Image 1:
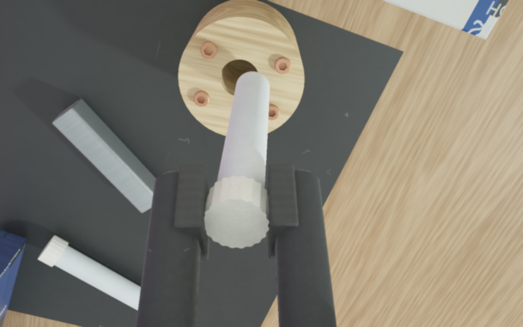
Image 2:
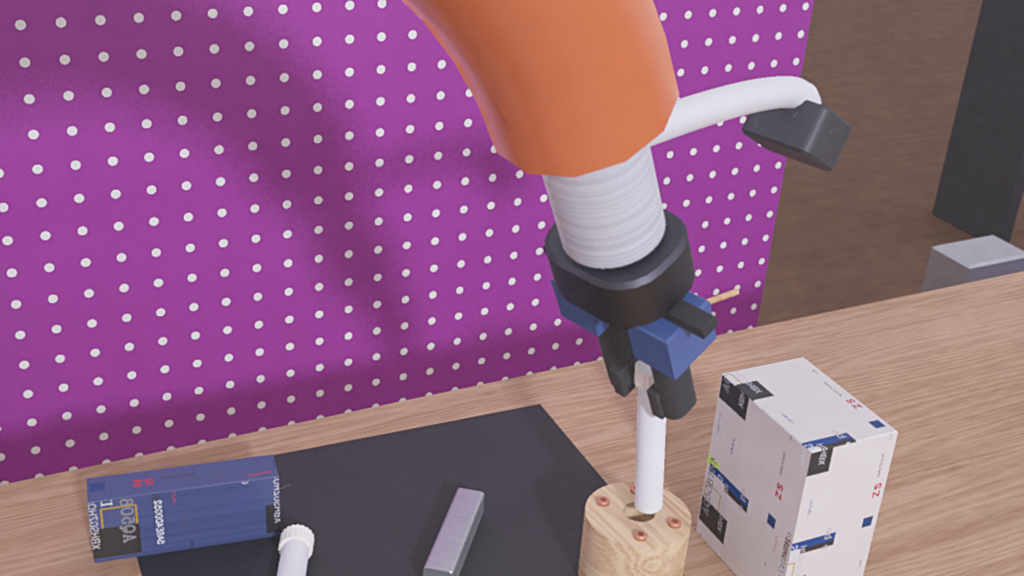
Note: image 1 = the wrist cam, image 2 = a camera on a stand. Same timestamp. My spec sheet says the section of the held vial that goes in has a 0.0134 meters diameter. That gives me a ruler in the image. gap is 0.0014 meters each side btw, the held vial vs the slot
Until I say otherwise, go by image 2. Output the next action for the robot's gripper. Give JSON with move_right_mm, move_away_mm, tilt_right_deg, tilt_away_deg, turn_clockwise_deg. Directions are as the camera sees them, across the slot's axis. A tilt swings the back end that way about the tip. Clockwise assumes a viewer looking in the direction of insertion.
{"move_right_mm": -4.1, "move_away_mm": 3.9, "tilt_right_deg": 5, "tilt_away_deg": 3, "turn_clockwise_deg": 0}
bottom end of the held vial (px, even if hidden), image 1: [253, 86]
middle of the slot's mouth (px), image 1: [239, 78]
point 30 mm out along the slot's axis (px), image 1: [236, 106]
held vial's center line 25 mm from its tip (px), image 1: [249, 116]
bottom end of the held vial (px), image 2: [648, 506]
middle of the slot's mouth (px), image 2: [639, 511]
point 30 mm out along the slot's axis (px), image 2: [645, 461]
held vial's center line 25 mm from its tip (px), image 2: [649, 464]
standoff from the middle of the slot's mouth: 7.2 mm
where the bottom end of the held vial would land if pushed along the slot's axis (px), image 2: [646, 517]
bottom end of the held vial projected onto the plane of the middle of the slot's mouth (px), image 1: [253, 80]
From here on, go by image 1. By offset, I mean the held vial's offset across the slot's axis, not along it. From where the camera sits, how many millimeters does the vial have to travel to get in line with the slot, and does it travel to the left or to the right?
5.7 mm, to the left
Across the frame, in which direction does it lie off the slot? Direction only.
right
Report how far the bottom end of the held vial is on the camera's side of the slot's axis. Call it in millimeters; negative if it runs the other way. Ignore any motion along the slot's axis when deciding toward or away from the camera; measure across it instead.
-0.2
